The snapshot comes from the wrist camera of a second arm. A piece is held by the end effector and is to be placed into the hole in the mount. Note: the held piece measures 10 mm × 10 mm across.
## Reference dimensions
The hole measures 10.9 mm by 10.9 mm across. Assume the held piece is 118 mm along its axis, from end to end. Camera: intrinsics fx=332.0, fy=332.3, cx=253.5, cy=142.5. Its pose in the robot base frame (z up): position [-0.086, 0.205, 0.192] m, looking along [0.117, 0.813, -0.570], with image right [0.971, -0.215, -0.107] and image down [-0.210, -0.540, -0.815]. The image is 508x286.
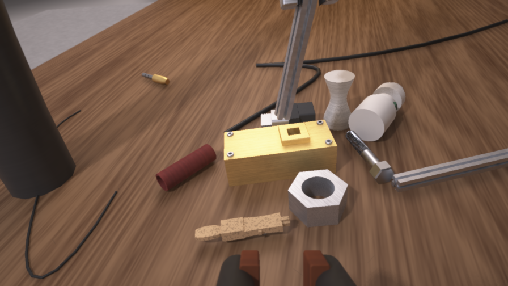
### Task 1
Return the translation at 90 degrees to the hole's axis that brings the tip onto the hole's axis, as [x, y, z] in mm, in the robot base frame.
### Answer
[10.6, 4.4, 0.0]
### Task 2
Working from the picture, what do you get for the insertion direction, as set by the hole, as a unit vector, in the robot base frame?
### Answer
[0.00, 0.00, -1.00]
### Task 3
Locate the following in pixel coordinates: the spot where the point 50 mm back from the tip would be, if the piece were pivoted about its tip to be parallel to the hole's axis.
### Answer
[277, 57]
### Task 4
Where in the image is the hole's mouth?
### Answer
[293, 131]
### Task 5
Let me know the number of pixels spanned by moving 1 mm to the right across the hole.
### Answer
1.2
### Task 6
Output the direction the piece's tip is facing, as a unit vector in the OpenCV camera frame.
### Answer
[-0.14, 0.82, 0.56]
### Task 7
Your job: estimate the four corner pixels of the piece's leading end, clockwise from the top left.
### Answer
[274, 113], [285, 113], [289, 120], [278, 120]
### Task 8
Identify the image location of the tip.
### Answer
[281, 116]
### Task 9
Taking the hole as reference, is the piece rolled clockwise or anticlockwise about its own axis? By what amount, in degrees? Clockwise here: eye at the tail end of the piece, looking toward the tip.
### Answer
Can't tell exactly from this view: somewhere between 14° clockwise and 23° anticlockwise. A closer look or another angle would help.
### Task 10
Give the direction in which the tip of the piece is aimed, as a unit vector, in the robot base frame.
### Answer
[-0.24, 0.05, -0.97]
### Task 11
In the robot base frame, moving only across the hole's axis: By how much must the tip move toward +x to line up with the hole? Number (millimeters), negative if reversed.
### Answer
10.6
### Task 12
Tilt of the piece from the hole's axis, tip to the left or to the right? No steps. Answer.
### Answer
Left
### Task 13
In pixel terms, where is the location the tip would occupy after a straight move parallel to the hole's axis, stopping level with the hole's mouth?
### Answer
[283, 136]
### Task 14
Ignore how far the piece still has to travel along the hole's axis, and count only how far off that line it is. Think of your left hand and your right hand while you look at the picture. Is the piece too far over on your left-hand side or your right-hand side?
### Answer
It's too far over on the left-hand side.
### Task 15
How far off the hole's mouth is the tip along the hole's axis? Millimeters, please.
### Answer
19.3 mm
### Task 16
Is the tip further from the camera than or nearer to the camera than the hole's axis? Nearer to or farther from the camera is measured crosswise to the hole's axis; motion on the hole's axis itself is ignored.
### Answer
Nearer
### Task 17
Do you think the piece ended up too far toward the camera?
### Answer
Yes
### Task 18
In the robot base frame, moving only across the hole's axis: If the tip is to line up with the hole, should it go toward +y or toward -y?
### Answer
+y
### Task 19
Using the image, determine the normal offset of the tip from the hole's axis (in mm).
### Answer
11.5 mm
